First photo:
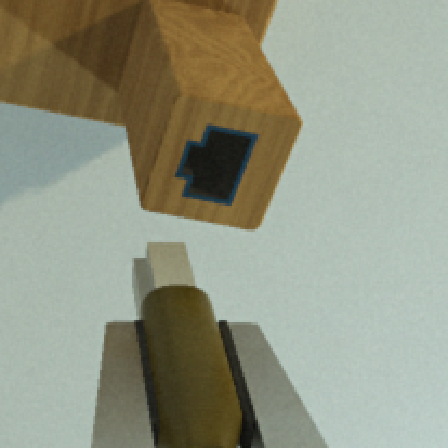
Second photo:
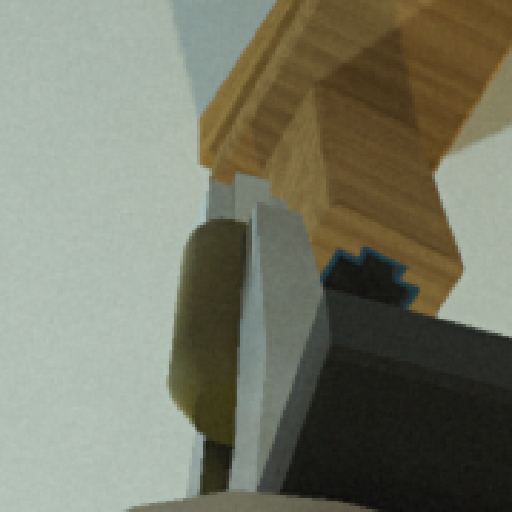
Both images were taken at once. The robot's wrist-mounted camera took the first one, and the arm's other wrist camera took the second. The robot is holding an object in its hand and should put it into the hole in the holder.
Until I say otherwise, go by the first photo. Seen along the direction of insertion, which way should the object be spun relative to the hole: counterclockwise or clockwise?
It should be spun clockwise.

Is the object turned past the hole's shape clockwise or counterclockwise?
counterclockwise

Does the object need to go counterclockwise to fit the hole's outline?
No

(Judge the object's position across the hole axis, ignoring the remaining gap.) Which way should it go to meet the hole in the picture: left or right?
Right

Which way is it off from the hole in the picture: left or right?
Left

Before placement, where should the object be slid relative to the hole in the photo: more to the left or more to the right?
It should be slid more to the right.

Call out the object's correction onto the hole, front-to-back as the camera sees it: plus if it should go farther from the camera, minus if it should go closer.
-17.2 mm

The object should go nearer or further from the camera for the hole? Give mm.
Nearer, 17.2 mm.
